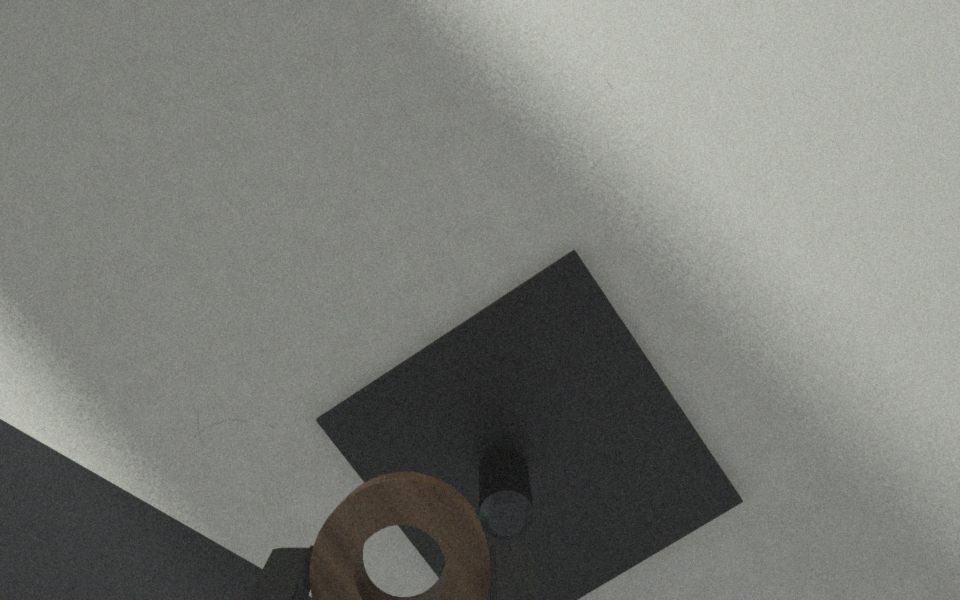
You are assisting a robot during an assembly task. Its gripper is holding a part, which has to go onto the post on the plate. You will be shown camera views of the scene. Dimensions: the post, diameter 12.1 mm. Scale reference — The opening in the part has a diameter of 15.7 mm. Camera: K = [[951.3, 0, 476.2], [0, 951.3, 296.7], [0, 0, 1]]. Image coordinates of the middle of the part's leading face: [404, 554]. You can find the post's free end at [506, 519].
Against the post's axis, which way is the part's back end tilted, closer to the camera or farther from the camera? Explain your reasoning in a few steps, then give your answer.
If it were straight, the part would be seen about 31° from end-on
It's seen about 10° from end-on
Its back end leans 31 - 10 = 21° closer to the camera, so its leading end points farther from the camera
So: closer
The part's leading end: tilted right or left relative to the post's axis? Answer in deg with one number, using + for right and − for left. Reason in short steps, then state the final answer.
Leading end at [404, 554]
10 mm back along its center line: [402, 564]
If it were straight, that would be at [400, 583]
The difference has a component of 1.2 px right
At about 5.63 px/mm, that's 1.2 / 5.63 = 0.2 mm
Its back end leans asin(0.2 / 10) = 1° that way, so its leading end points left
So: -1
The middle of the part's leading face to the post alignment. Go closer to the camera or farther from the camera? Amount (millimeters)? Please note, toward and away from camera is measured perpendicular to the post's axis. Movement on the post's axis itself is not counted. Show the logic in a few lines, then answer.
Leading end at [404, 554], post at [506, 519]
Gap along the axis ≈ 27.6 mm
Pushed straight on, it lands at [414, 487]
Its miss has a component of 29.3 px closer to the camera
Scale that way ≈ 4.18 px/mm
Offset = 29.3 / 4.18 = 7.0 mm
So: farther, 7.0 mm
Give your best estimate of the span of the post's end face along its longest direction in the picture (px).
37 px
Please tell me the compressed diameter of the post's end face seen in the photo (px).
33 px
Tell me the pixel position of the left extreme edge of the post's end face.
[488, 519]
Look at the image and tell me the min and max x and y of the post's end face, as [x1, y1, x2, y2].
[488, 502, 525, 536]
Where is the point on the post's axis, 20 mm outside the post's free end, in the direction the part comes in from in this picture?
[509, 569]
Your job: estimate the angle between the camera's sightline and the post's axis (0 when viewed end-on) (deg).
28°
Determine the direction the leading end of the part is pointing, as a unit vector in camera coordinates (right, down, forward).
[-0.03, 0.10, 0.99]
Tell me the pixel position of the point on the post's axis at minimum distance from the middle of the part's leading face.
[511, 590]
